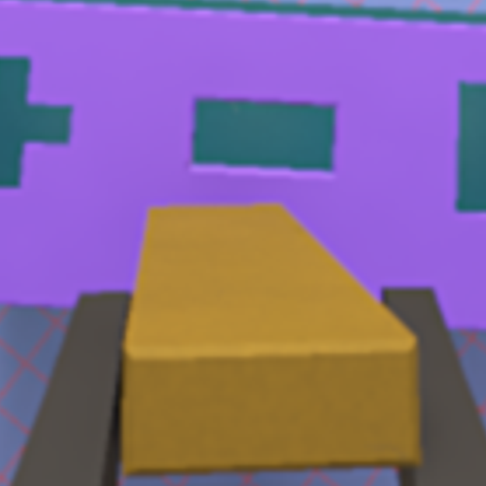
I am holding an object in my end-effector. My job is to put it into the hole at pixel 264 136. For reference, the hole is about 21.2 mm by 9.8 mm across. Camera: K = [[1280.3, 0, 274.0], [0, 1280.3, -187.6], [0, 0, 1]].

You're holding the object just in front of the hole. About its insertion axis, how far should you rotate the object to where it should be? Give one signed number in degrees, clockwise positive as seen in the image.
+4°
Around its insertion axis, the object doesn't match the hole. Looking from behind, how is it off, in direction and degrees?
Counter-clockwise by 4°
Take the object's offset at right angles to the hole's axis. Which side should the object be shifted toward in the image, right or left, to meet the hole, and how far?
Right, 7.2 mm
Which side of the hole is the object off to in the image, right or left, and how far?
Left, 7.2 mm
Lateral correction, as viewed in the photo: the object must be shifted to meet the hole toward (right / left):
Right
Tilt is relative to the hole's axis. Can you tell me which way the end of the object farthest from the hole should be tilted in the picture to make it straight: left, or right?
Left
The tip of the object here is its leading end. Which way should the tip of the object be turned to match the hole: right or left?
Right
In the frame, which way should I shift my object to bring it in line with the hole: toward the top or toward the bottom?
top
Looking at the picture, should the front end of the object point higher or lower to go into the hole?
higher
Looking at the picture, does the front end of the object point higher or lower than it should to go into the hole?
lower
